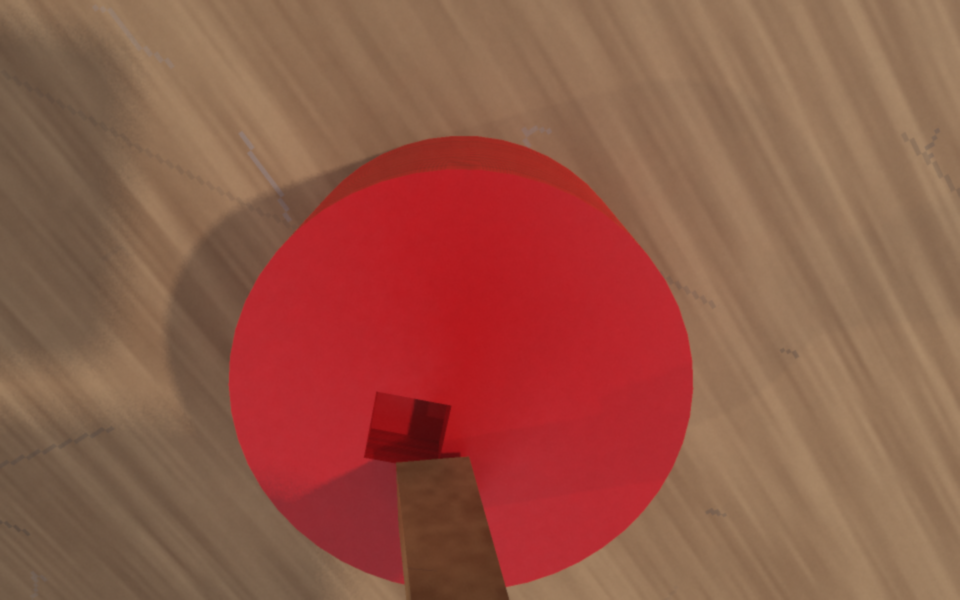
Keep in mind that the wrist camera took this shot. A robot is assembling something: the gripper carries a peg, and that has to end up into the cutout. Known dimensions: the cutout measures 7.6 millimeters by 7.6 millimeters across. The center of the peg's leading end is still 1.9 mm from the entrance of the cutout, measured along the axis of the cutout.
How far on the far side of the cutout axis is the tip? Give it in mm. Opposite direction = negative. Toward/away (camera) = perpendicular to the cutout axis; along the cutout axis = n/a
5.3
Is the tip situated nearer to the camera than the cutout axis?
No
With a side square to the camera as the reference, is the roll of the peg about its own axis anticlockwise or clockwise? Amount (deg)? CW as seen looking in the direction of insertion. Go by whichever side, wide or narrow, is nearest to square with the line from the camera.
8° clockwise
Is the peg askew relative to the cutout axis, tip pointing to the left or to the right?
Left
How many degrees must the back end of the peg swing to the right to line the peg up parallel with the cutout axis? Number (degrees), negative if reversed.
-9
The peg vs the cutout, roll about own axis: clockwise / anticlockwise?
Anticlockwise
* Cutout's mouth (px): x=407, y=431
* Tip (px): x=433, y=490
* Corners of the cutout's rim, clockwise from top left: x=376, y=391, x=451, y=405, x=437, y=471, x=363, y=457
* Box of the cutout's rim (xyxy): [363, 391, 451, 471]
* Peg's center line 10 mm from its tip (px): x=445, y=555
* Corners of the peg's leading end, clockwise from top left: x=395, y=462, x=469, y=456, x=469, y=517, x=398, y=524
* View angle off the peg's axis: 34°
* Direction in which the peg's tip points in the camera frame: [-0.16, -0.34, 0.93]
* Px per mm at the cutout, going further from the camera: 8.8
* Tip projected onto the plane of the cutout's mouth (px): x=434, y=481
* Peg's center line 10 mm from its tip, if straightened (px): x=428, y=553
